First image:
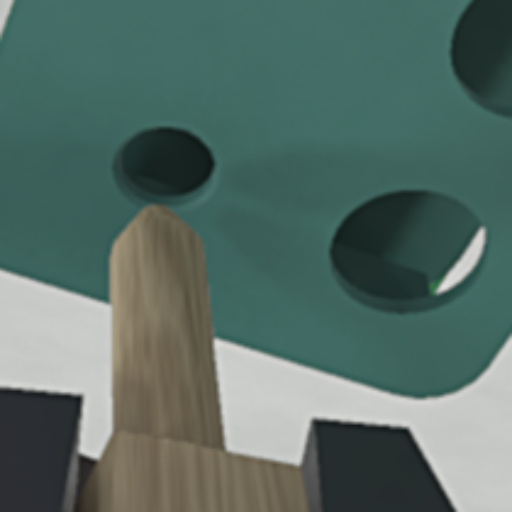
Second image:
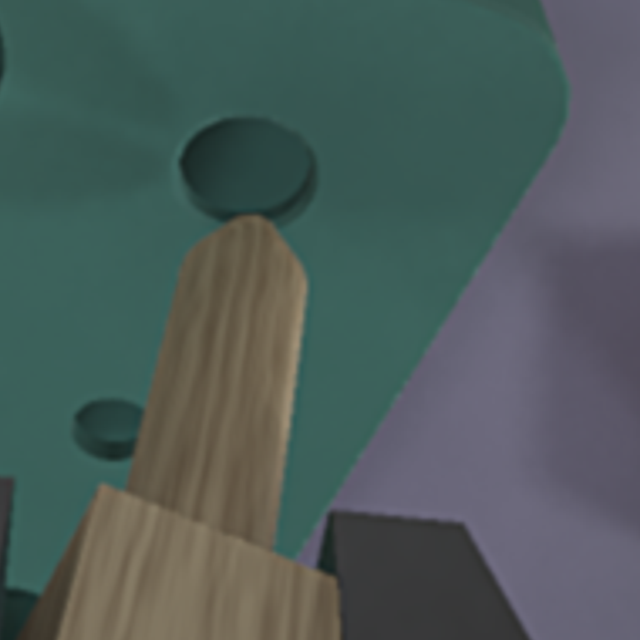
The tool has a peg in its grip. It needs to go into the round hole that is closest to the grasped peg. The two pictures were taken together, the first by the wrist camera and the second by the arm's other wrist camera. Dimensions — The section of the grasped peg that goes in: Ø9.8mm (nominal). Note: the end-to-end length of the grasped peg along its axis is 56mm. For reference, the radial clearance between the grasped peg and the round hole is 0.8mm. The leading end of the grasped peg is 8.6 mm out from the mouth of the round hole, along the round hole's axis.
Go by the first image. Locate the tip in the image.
(155, 219)
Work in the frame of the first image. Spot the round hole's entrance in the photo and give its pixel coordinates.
(166, 170)
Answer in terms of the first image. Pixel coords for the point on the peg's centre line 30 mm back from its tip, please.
(168, 443)
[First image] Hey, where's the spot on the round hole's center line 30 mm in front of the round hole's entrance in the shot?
(143, 361)
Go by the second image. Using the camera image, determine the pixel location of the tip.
(251, 235)
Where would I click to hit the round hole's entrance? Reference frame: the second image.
(244, 176)
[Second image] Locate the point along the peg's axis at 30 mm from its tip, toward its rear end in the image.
(196, 530)
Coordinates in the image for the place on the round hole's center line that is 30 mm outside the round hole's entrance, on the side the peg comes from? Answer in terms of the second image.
(243, 441)
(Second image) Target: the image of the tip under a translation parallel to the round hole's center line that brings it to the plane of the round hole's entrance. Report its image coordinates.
(251, 172)
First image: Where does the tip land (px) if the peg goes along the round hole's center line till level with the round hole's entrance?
(161, 173)
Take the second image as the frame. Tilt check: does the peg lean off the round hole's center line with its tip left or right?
right
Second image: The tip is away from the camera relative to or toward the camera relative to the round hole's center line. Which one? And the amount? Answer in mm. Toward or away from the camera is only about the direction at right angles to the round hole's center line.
toward, 0.4 mm
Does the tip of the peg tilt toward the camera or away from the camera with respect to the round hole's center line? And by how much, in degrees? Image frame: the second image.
away, 1 degree
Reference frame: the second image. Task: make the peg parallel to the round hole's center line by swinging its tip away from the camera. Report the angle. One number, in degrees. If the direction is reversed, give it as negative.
-1
